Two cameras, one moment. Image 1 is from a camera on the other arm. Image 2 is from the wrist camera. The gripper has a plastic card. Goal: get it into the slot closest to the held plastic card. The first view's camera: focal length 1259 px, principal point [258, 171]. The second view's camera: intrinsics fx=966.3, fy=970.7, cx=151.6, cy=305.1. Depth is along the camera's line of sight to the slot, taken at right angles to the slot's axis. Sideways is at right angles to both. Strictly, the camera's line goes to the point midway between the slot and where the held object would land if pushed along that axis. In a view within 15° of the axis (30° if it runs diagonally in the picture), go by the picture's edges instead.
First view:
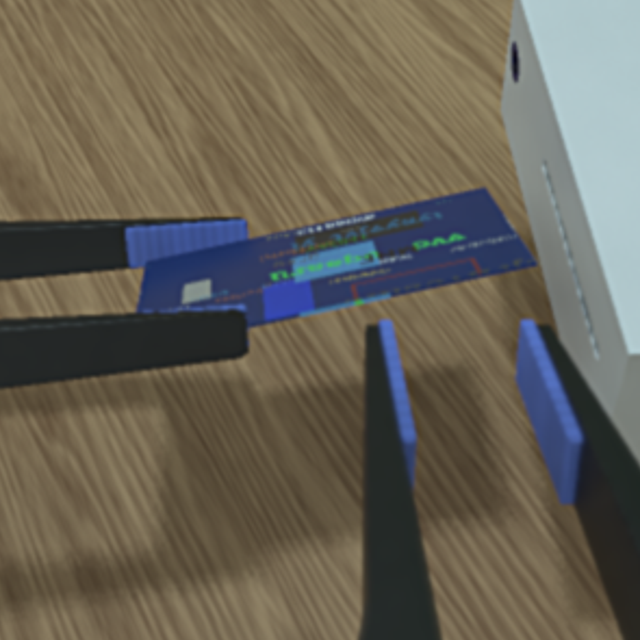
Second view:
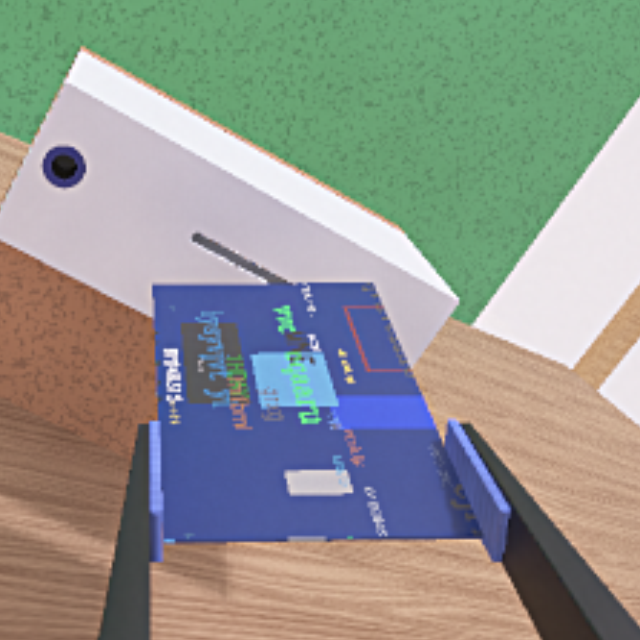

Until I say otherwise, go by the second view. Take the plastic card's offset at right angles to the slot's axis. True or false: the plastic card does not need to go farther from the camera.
False
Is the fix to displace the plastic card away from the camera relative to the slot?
Yes
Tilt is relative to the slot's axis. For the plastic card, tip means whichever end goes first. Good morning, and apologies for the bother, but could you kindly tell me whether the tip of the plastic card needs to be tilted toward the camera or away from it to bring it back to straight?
Away
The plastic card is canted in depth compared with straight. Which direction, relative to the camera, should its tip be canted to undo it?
Away from the camera
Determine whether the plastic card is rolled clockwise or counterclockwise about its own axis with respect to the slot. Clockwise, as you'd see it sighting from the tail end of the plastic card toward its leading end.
Counterclockwise
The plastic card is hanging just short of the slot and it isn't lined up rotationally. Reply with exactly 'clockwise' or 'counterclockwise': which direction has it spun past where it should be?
counterclockwise
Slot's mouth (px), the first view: [568, 251]
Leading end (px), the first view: [509, 222]
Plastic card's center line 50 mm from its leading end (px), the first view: [292, 270]
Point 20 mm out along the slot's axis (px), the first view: [477, 257]
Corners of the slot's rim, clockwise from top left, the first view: [544, 158], [598, 350], [596, 358], [542, 166]
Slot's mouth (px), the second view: [286, 286]
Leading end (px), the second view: [262, 284]
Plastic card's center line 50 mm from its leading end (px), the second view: [292, 409]
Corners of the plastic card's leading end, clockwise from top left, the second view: [157, 283], [367, 282], [366, 285], [157, 287]
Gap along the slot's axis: 11.4 mm
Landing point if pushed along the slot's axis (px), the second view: [257, 268]
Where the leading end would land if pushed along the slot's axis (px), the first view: [560, 219]
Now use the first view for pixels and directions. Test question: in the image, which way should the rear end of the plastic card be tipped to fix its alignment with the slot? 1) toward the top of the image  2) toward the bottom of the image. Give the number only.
1
